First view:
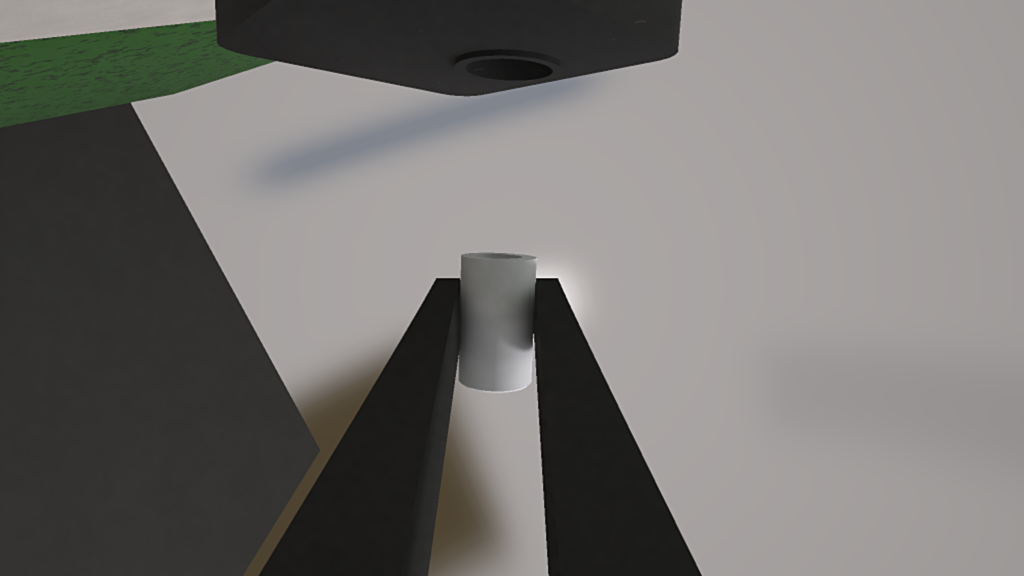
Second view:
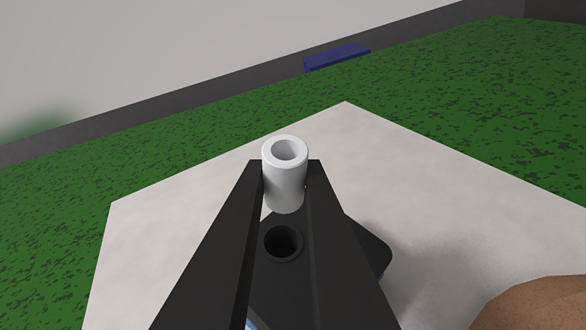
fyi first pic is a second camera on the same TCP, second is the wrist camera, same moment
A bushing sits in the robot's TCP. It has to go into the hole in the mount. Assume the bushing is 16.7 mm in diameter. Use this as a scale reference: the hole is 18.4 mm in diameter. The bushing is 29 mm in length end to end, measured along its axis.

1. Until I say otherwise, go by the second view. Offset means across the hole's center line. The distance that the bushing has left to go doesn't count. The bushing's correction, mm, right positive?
-1 mm
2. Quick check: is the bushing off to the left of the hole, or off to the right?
It's off to the right.
